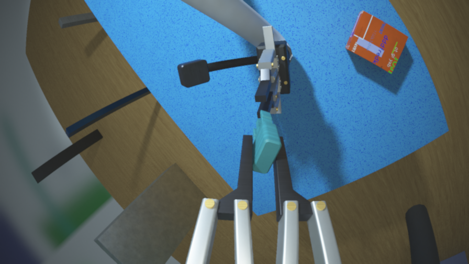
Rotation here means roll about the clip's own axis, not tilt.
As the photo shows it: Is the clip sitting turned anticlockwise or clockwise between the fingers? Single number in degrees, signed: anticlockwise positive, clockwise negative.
-15.4
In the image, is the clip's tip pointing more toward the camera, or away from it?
away
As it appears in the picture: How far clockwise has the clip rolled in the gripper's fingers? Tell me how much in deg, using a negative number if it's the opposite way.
15.4
